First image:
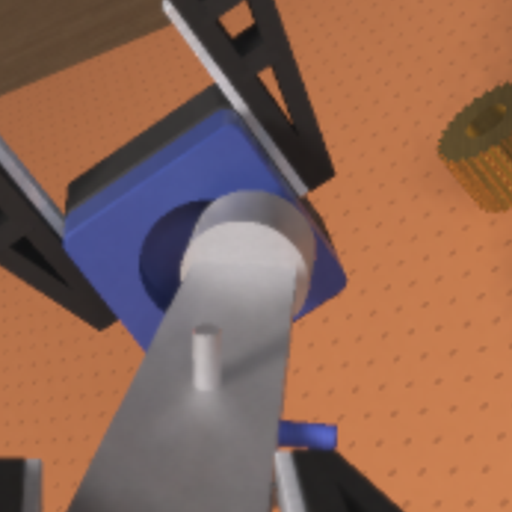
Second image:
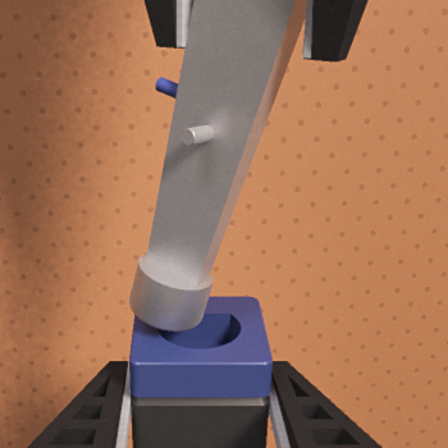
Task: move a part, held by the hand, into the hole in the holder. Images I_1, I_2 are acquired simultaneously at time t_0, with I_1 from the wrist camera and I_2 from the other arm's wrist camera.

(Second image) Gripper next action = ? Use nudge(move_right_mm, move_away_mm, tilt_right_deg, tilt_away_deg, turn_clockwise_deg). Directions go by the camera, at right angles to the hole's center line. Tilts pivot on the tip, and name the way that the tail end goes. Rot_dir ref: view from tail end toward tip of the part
nudge(7.2, 0.0, -14, 2, -34)
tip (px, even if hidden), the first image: (254, 243)
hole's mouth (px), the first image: (206, 263)
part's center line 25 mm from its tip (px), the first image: (226, 338)
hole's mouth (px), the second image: (199, 326)
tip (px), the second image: (165, 310)
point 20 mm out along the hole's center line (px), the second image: (200, 239)
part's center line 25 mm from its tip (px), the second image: (194, 202)
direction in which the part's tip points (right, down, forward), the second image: [-0.24, 0.86, 0.45]
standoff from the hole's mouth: 4 mm
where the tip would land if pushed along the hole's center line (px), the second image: (165, 326)
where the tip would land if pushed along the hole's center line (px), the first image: (251, 233)

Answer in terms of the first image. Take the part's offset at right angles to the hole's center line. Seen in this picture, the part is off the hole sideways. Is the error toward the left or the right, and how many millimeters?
Toward the right, 7 mm
